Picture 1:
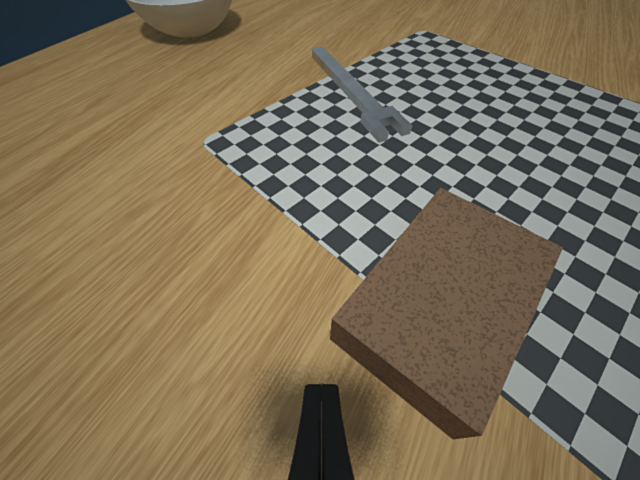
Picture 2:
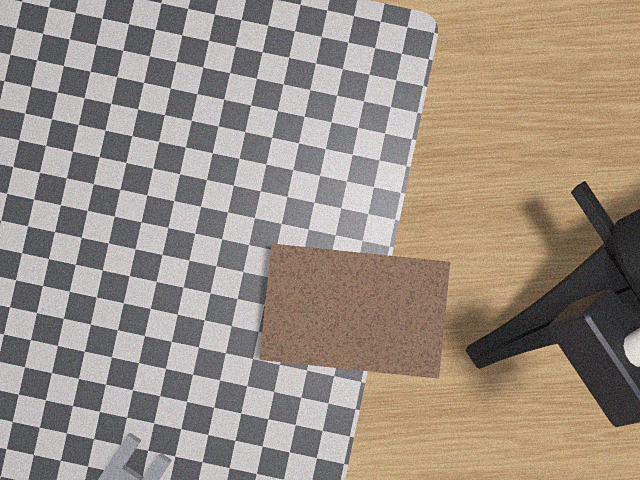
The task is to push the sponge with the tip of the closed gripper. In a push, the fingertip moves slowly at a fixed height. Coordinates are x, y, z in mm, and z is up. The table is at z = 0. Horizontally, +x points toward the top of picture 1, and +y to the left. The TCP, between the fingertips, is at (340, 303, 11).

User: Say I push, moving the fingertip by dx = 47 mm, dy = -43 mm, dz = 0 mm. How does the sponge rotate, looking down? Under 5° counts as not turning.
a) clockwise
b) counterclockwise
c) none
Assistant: a

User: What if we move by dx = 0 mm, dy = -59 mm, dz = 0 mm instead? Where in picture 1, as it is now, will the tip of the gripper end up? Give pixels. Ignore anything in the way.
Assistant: (450, 387)

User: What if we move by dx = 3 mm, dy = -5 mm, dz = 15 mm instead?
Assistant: (332, 374)
